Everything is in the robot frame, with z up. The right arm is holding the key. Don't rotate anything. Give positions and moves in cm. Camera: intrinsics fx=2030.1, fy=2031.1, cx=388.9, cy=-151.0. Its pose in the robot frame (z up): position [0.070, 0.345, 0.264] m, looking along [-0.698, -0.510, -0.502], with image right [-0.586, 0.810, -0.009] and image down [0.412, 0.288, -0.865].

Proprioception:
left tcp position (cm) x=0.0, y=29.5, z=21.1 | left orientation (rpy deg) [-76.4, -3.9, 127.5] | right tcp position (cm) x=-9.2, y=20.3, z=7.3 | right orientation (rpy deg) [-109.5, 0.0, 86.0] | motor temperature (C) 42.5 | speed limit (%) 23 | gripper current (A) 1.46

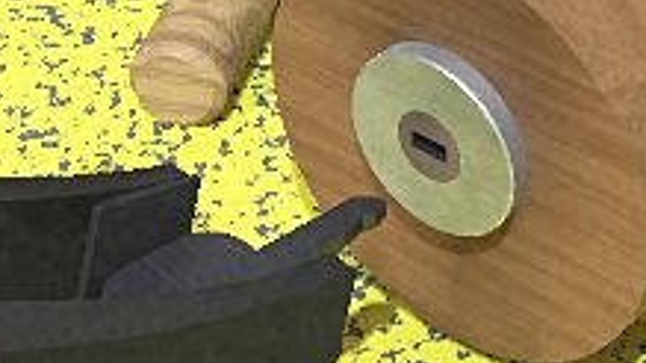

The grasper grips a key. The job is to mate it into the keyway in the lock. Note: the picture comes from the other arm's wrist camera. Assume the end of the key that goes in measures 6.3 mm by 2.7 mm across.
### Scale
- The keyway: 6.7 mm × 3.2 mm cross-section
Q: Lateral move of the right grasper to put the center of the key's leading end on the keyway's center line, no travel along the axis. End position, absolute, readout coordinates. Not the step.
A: x=-9.2, y=20.0, z=7.3
